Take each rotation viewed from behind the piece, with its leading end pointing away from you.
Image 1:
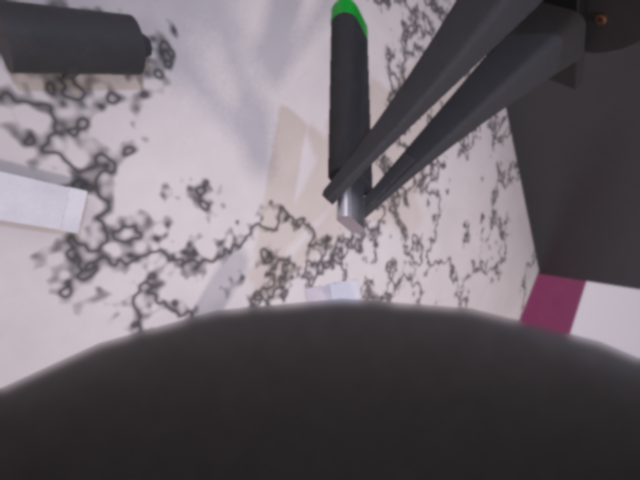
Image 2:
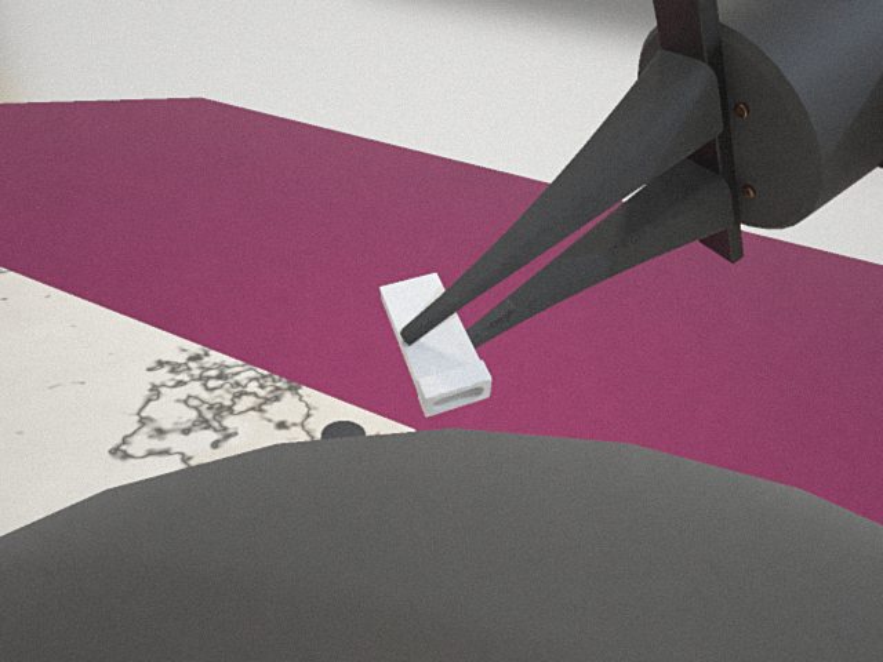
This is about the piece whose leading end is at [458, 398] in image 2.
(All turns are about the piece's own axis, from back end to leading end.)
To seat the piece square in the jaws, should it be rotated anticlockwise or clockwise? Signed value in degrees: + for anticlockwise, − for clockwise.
-27
